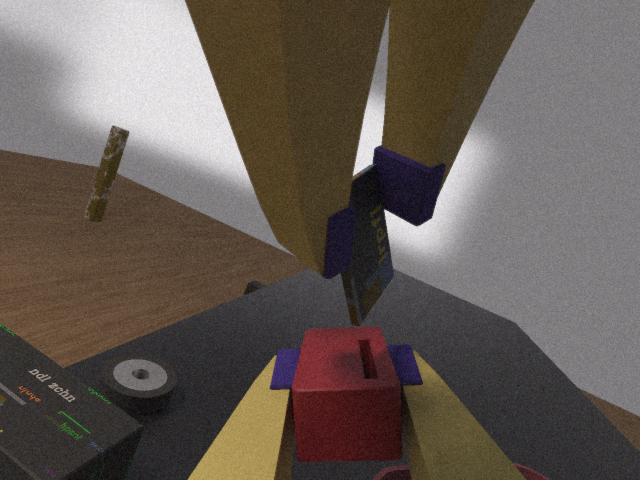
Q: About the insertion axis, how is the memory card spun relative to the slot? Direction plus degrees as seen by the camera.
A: CW 29°

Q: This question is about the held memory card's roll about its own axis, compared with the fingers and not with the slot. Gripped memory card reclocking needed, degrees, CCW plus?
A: -20°

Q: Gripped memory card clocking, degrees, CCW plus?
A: +20°

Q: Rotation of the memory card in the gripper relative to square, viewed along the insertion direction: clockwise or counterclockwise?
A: Counterclockwise

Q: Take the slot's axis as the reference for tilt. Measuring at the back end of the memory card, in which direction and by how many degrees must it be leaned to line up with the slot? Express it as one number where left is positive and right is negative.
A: -7°

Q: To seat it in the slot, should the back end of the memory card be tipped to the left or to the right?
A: right

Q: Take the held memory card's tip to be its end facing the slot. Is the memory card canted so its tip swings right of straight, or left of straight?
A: Right

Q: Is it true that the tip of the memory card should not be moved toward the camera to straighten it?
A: No

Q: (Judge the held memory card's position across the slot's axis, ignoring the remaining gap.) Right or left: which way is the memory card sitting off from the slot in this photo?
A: right

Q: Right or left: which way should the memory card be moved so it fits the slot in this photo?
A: left

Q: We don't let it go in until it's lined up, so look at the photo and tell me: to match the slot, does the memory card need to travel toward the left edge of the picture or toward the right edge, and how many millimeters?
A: Toward the left edge, 2.6 mm
